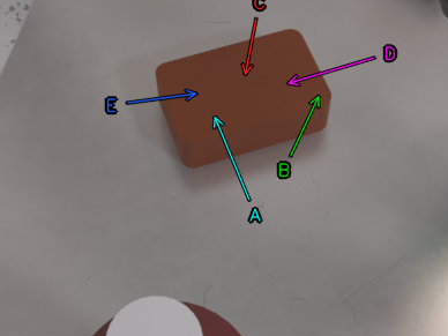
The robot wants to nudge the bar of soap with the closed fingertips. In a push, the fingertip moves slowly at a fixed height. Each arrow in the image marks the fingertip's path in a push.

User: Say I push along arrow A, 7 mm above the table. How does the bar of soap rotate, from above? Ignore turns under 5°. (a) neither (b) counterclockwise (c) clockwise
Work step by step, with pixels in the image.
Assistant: The push goes from (249, 200) to (215, 117).
In the image, it goes mostly up.
The center of mass is at (242, 97). Projected to the push's height, it's at (242, 103).
The push's line passes left of the center of mass.
Pushing up, left of the center of mass, turns it clockwise.
Answer: c
